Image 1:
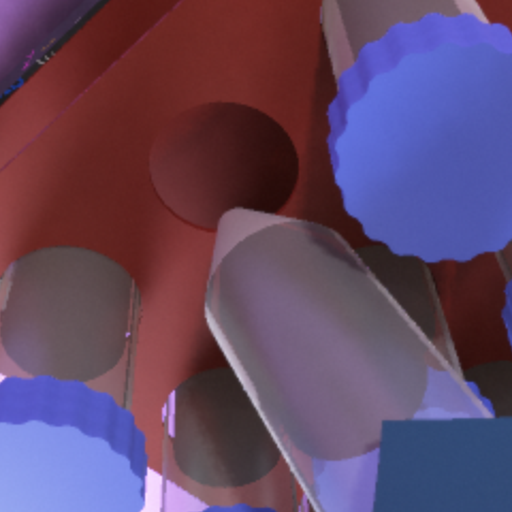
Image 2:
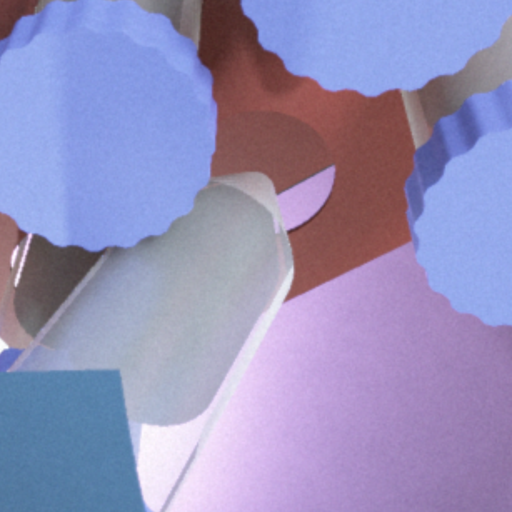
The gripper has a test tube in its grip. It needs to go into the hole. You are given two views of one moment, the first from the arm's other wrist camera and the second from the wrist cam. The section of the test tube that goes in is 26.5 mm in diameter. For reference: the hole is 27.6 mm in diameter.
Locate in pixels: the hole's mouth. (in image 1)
(225, 170)
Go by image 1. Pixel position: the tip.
(235, 224)
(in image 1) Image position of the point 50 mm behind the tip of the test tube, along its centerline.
(348, 384)
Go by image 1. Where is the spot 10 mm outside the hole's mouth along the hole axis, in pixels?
(226, 196)
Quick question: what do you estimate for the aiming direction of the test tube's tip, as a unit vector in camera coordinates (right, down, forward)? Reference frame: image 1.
[-0.47, -0.53, 0.70]
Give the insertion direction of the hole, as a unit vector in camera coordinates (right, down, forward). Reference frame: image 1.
[-0.18, -0.58, 0.80]
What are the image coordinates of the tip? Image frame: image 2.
(255, 188)
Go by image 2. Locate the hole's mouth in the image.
(258, 177)
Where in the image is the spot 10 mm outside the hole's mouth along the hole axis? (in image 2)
(259, 205)
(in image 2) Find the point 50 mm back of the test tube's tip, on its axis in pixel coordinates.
(149, 345)
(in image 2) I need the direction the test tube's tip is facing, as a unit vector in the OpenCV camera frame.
[0.45, -0.50, 0.74]
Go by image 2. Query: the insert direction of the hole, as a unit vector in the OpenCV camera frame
[0.16, -0.56, 0.81]
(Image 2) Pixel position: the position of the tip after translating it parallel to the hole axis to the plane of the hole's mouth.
(255, 154)
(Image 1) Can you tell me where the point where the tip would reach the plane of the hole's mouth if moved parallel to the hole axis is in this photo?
(234, 191)
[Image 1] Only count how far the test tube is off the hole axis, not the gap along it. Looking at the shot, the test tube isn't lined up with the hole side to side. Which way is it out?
Right
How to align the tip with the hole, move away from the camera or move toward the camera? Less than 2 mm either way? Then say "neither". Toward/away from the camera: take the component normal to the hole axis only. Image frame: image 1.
Toward
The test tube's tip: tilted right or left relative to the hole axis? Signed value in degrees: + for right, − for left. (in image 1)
-18
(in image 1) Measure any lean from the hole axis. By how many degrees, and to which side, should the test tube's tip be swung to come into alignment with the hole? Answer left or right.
18 degrees, right
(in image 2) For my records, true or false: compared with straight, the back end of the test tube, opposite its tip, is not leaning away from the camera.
True
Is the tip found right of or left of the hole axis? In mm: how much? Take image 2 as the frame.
Left, 0.6 mm
